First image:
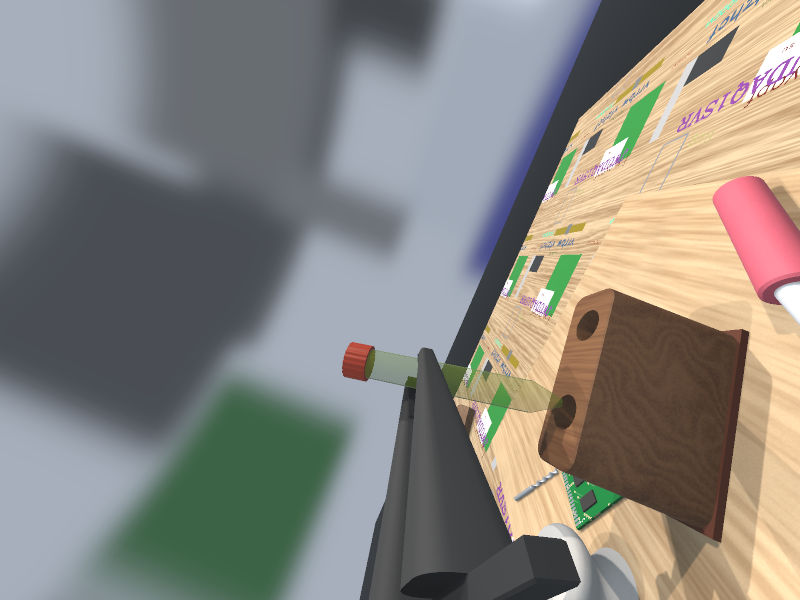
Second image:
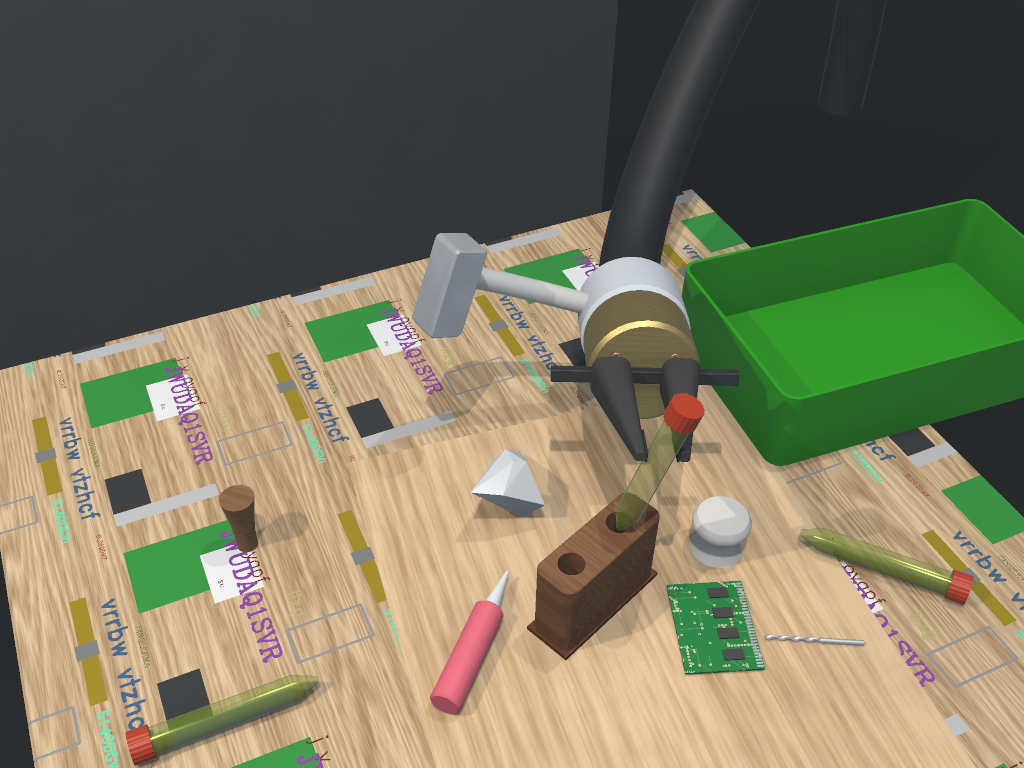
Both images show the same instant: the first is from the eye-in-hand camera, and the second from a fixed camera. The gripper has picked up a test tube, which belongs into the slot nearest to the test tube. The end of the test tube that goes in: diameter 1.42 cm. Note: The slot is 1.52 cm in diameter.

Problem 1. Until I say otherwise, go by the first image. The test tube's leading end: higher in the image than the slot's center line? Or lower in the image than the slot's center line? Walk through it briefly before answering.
Tip at (561, 402), slot at (564, 411)
Gap along the axis ≈ 0.6 mm
Pushed straight in, it lands at (562, 403)
Its miss has a component of 7.1 px toward the top of the picture
Scale that way ≈ 2.33 px/mm
Offset = 7.1 / 2.33 = 3.0 mm
=> higher
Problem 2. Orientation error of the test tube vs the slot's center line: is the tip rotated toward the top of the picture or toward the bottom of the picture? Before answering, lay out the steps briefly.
Tip at (561, 402)
50 mm back along its center line: (447, 379)
If it were straight, that would be at (455, 359)
The difference has a component of 21.5 px toward the bottom of the picture
At about 2.2 px/mm, that's 21.5 / 2.2 = 9.8 mm
Its back end leans asin(9.8 / 50) = 11° that way, so its tip points toward the top of the picture
=> up
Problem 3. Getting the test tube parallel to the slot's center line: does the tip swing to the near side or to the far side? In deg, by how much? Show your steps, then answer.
If it were straight, the test tube would be seen about 61° from end-on
It's seen about 71° from end-on
Its back end leans 71 - 61 = 10° to the far side, so its tip points to the near side
=> 10° to the far side
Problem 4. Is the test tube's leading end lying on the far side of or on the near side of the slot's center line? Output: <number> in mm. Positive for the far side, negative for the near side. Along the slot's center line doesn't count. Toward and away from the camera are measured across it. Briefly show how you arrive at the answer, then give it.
The first image: tip at (561, 402), slot at (564, 411)
The second image: tip at (619, 528), slot at (619, 522)
Let g be the gap along the axis, d the offset away from the first image's camera, and s the offset downward in the first image
s ≈ -3.1 mm
In the first image it looks 2.3 mm out along the axis: 0.87 g + 0.5 d + 0.01 s = 2.3
In the second image it looks -3.1 mm out along the axis: 0.64 g - 0.49 d + 0.59 s = -3.1
Solving: g = 0.7 mm, d = 3.5 mm
=> 3.5
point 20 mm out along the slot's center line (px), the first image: (520, 393)
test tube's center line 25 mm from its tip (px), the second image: (635, 500)
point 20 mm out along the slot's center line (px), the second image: (622, 498)
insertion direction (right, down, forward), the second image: [-0.01, 0.72, 0.69]
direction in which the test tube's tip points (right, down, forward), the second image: [-0.28, 0.69, 0.67]
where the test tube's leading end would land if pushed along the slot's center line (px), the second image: (619, 528)
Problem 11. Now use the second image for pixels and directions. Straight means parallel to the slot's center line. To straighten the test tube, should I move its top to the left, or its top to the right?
Top to the left
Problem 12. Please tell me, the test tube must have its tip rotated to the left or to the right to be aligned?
To the right.
